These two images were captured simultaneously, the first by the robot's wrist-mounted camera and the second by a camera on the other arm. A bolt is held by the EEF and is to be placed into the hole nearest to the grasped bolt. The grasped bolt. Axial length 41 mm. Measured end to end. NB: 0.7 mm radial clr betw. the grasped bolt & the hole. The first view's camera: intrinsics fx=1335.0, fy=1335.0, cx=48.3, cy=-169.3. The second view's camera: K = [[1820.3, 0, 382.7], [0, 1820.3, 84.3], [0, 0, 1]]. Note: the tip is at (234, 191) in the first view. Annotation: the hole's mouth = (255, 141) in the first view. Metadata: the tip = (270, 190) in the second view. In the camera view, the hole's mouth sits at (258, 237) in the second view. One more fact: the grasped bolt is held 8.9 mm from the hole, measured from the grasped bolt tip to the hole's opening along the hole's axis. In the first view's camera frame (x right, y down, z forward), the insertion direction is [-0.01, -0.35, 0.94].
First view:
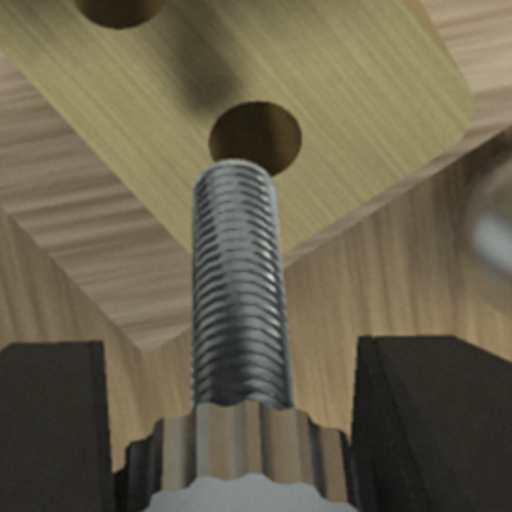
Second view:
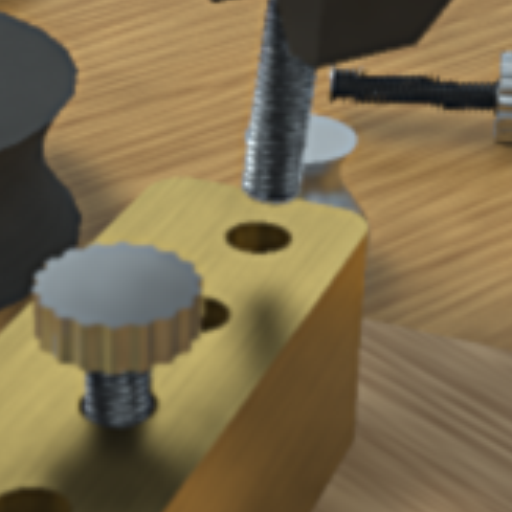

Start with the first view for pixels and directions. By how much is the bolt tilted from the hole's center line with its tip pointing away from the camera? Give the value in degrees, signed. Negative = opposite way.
-1

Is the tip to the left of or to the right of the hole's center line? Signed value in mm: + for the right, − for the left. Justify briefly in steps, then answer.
Tip at (234, 191), hole at (255, 141)
Gap along the axis ≈ 8.9 mm
Pushed straight in, it lands at (222, 138)
Its miss has a component of 31.5 px to the left
Scale that way ≈ 10.03 px/mm
Offset = 31.5 / 10.03 = 3.1 mm
Answer: -3.1
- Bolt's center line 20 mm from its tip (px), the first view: (240, 350)
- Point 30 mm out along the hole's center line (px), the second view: (265, 37)
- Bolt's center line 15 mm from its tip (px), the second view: (283, 94)
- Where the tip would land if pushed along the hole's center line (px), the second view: (268, 248)

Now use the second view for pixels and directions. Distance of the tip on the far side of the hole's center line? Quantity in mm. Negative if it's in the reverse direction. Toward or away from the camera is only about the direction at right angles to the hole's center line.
-3.1

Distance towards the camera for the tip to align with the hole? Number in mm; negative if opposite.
-3.1
